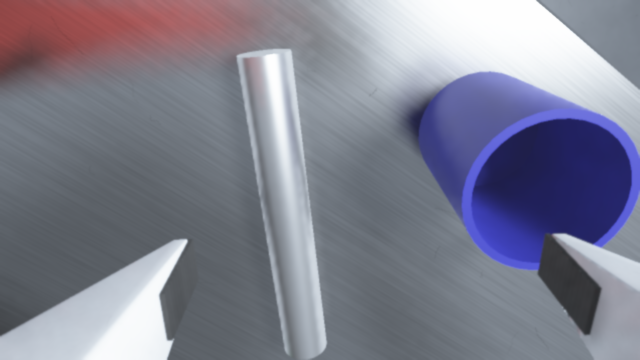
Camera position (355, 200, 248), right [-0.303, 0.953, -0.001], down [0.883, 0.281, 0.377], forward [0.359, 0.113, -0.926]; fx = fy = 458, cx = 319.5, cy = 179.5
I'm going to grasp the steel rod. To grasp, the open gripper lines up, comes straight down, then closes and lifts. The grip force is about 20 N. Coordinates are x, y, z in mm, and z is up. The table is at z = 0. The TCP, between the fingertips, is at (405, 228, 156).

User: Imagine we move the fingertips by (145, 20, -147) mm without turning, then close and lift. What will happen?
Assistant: It swings in the fingers, since they grip too far from its center of mass.

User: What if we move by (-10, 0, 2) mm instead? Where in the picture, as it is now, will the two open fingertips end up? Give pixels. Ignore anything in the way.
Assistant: (201, 228) and (563, 222)

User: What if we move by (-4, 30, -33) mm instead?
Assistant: (322, 216) and (587, 212)

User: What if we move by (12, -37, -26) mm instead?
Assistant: (83, 210) and (363, 206)

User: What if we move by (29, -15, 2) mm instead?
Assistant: (112, 344) and (434, 340)

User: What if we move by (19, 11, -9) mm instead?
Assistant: (229, 308) and (527, 304)
